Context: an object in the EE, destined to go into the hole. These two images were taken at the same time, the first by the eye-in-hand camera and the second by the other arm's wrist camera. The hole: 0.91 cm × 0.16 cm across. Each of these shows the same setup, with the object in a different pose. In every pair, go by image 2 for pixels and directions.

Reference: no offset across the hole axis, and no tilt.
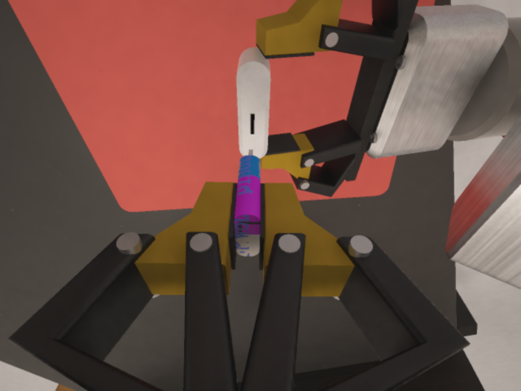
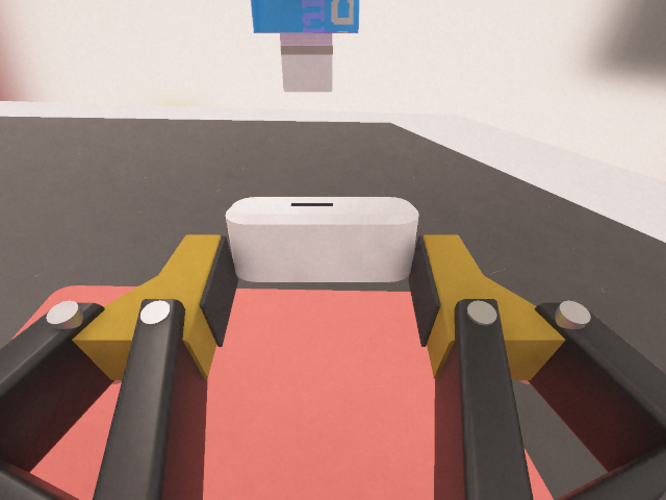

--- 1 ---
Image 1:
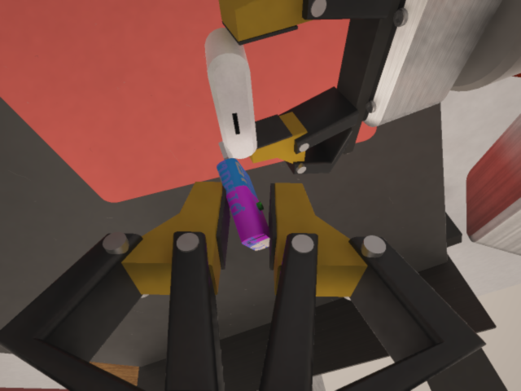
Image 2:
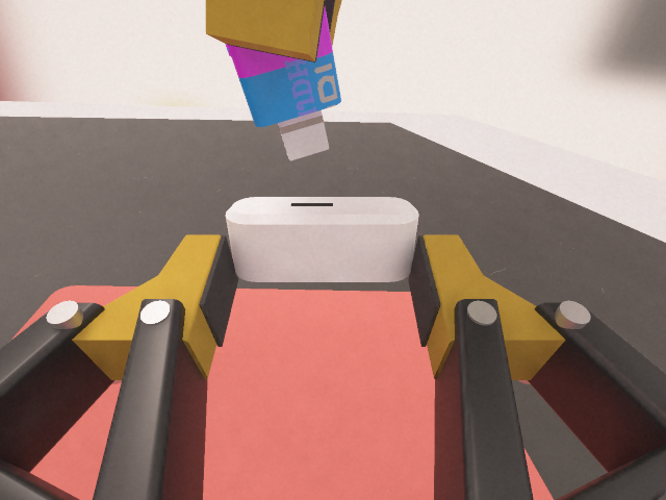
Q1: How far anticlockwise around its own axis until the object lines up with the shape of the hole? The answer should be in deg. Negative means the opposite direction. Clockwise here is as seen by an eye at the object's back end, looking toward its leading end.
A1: -14

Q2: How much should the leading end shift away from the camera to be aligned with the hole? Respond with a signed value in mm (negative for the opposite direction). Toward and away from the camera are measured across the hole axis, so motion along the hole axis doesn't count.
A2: -4.7

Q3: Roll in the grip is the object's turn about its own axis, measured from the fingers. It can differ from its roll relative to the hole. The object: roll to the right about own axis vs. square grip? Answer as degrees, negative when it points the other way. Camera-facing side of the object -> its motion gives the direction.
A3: 15

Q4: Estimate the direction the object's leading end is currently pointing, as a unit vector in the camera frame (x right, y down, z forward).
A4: [0.19, 0.74, 0.65]

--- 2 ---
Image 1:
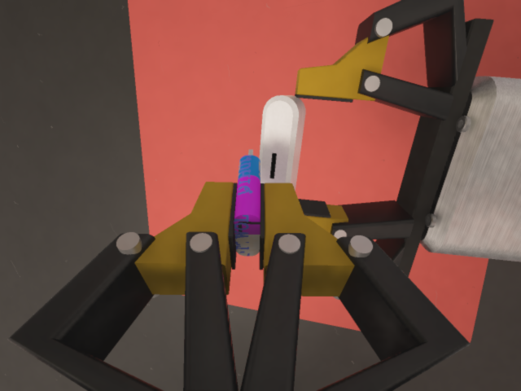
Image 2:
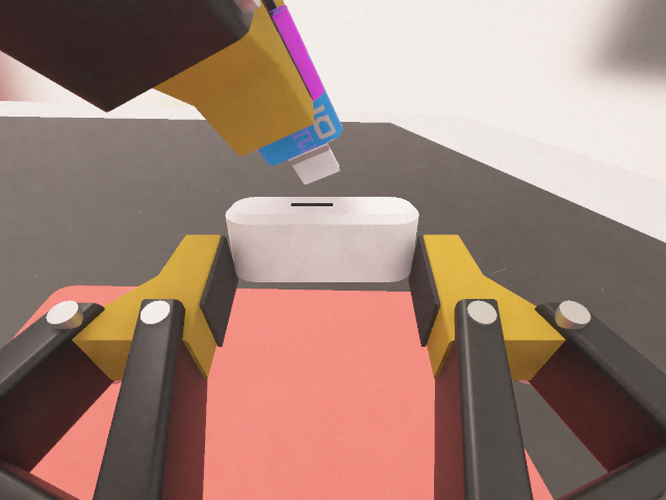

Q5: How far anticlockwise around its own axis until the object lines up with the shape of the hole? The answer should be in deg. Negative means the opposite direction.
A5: 0

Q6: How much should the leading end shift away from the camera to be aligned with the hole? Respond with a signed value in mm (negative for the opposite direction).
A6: -6.8

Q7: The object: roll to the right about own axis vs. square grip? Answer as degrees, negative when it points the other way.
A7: 0

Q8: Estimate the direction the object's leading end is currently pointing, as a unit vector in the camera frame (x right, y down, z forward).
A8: [0.40, 0.58, 0.71]

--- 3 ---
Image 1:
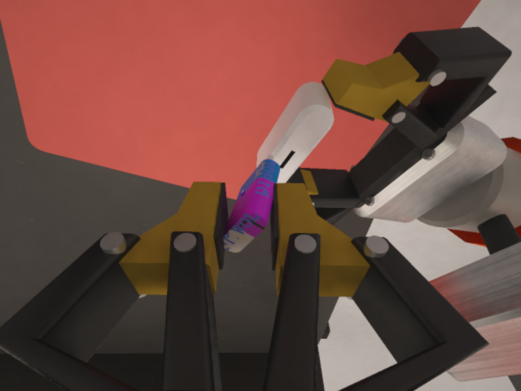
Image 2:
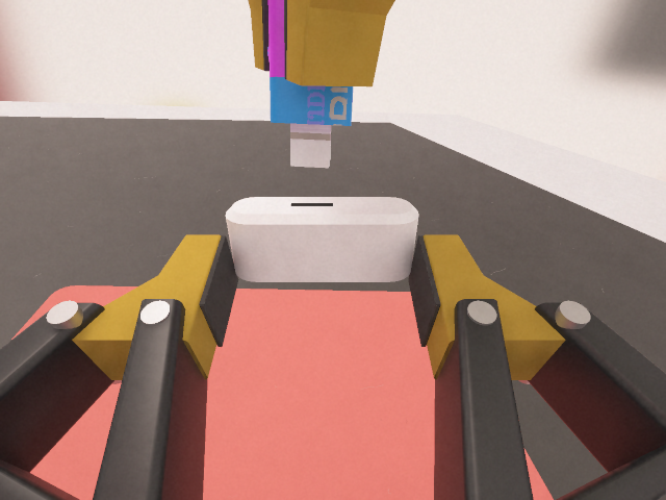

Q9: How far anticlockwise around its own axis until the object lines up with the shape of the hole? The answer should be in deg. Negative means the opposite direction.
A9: 5

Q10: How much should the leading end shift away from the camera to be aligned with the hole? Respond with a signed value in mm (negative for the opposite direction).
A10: -8.4

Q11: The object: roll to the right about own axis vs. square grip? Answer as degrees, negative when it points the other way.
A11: -31

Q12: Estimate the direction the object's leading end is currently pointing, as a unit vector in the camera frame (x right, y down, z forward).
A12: [-0.04, 0.94, 0.34]

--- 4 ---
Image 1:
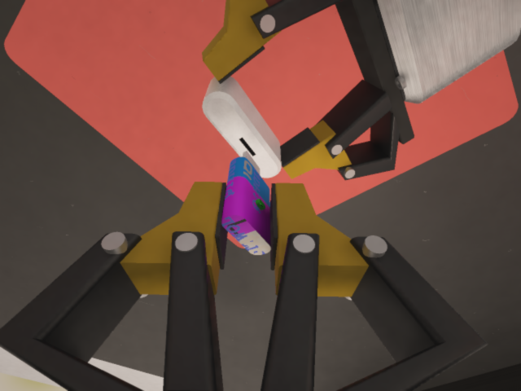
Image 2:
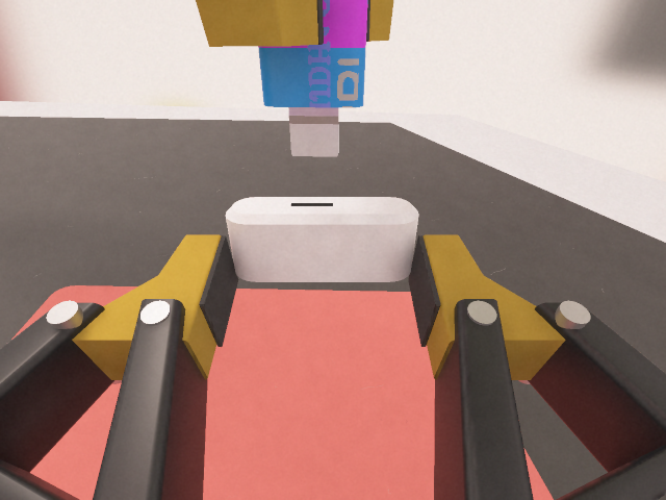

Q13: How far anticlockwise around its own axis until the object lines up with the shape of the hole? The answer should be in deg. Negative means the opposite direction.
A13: 3

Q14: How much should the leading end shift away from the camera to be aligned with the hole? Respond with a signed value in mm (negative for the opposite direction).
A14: 3.2

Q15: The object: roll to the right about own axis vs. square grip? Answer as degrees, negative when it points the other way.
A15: 31

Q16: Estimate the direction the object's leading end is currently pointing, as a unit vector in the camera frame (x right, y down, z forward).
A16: [0.00, 0.85, 0.52]
